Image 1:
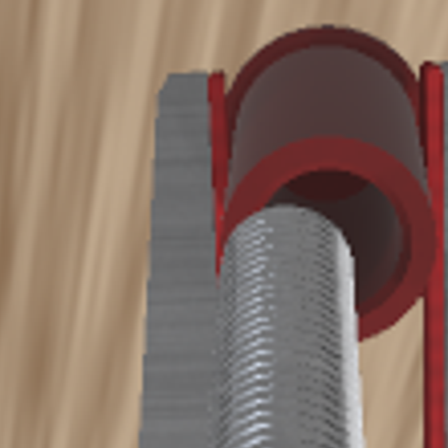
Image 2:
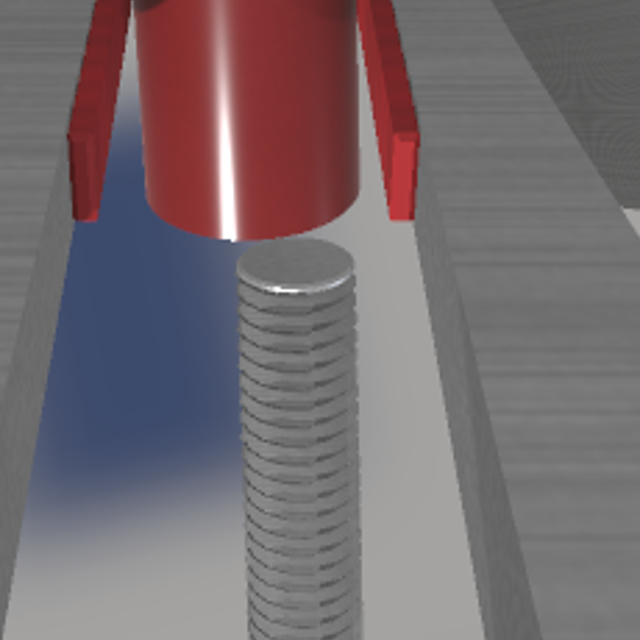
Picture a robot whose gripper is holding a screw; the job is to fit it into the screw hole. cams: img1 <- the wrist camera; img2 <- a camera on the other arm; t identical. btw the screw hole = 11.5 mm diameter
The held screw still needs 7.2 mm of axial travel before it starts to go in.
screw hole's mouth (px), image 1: [328, 244]
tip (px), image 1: [286, 264]
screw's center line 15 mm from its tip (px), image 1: [286, 357]
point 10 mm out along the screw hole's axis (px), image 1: [329, 285]
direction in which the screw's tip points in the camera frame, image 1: [0.01, -0.57, 0.82]
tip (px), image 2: [295, 260]
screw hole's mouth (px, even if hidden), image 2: [252, 185]
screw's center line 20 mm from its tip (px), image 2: [301, 485]
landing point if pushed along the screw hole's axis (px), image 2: [292, 179]
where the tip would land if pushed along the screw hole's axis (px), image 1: [287, 235]
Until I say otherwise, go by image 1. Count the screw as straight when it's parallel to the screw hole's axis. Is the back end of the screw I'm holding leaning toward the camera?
No.
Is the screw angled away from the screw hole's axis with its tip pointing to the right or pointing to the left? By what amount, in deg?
0.6° left
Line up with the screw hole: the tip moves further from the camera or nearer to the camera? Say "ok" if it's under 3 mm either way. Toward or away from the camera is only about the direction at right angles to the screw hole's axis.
ok
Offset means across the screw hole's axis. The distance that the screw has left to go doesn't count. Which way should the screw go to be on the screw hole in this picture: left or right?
right
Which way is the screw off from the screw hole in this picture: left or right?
left
